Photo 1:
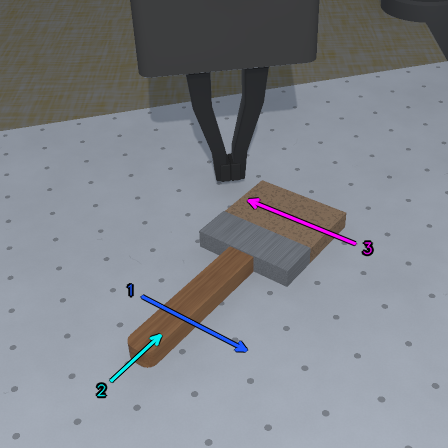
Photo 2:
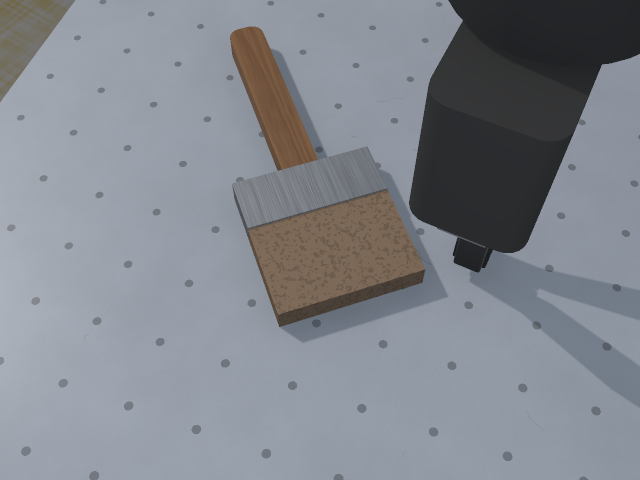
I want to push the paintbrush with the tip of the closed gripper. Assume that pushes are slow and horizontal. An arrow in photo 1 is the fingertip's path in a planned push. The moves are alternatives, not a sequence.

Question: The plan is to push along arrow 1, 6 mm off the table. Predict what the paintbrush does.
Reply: It slides, and turns counterclockwise by about 35° (seen from above).

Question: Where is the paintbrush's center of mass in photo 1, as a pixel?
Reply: [249, 251]

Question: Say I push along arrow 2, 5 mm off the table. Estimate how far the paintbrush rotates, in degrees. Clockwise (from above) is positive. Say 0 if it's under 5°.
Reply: 0
